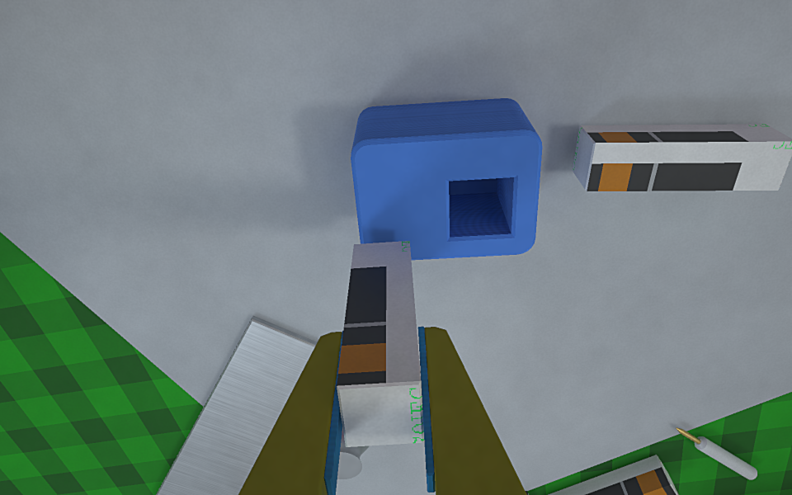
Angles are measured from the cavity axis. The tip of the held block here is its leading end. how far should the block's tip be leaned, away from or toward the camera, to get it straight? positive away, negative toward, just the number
-4°
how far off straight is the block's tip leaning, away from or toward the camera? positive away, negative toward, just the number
+4°
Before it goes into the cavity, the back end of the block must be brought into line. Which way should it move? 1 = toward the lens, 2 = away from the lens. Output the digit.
2
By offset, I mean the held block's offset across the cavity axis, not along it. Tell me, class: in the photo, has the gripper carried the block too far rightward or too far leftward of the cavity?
It has carried it too far leftward.
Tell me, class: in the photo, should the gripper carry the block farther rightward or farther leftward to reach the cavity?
It should carry it farther rightward.
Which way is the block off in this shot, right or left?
It's off to the left.
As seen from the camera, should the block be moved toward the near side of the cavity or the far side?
near
